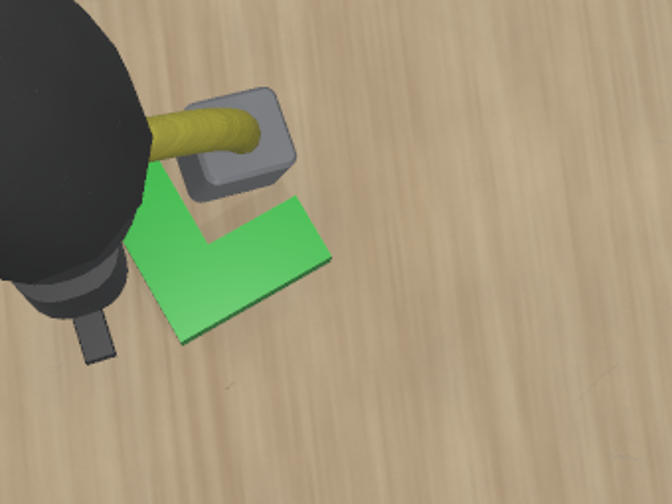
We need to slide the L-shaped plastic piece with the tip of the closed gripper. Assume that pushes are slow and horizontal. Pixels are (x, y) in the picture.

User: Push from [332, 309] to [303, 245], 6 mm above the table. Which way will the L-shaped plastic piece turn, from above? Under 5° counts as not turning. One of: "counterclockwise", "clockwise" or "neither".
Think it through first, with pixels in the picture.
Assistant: In the picture, it goes mostly up.
The center of mass is at [199, 245].
The push's line passes right of the center of mass.
Pushing up, right of the center of mass, turns it counterclockwise.
Answer: counterclockwise
